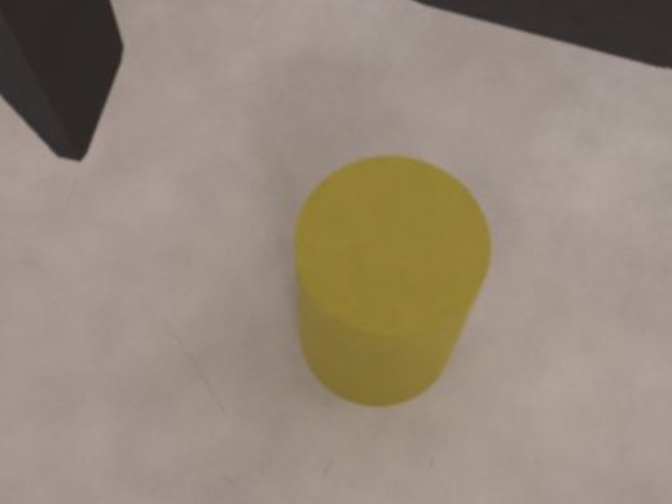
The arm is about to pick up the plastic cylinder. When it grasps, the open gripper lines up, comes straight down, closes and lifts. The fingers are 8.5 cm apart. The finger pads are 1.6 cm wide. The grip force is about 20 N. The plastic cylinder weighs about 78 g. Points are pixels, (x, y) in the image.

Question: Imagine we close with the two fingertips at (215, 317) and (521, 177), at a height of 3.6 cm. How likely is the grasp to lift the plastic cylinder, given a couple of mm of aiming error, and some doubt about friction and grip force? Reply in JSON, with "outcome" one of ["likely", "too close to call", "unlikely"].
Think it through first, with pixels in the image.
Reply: Way in: clear.
The fingers overlap it by 2.5 cm from their tips.
Width at the pads: 4.2 cm
Once gripped, the pads press on it about 5° from head-on.
Weight: about 78 g
Center of mass: (383, 291), 1.1 cm horizontally from the middle of where it's gripped
The pads can hold that.
Answer: {"outcome": "likely"}
